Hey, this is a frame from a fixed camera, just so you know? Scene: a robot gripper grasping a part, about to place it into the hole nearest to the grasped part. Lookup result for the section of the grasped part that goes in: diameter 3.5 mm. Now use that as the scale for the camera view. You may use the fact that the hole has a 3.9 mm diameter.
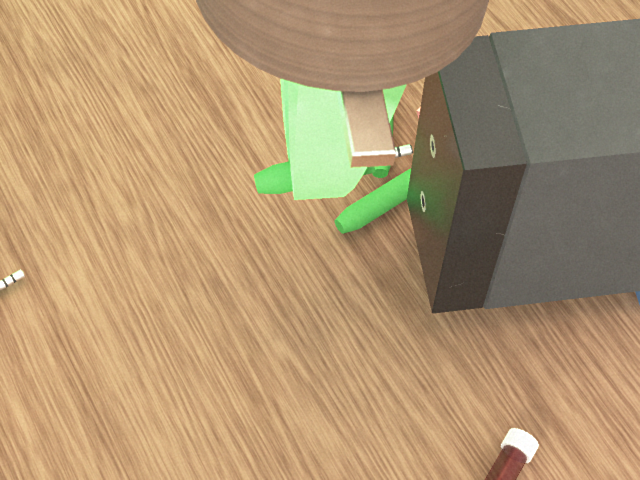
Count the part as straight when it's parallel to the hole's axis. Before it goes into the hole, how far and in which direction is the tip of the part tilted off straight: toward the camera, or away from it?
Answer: 7° toward the camera

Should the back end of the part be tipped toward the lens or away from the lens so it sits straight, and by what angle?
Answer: Toward the lens, 7°

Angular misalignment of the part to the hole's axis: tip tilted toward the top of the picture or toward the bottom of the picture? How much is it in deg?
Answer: up, 7 deg

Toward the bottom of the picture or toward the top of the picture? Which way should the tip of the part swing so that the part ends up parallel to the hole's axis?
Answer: down

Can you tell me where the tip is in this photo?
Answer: x=412, y=148

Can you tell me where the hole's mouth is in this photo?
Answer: x=432, y=146

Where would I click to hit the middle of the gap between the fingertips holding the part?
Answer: x=315, y=176

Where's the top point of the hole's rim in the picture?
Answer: x=432, y=140

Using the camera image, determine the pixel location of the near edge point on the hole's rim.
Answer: x=433, y=146

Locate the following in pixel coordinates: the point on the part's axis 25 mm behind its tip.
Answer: x=341, y=164

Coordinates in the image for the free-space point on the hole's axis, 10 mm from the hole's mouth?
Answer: x=404, y=149

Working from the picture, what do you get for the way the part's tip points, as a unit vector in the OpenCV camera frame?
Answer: [0.97, -0.22, -0.05]

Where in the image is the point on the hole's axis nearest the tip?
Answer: x=412, y=148

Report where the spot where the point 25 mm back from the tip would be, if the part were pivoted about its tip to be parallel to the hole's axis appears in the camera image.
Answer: x=340, y=156
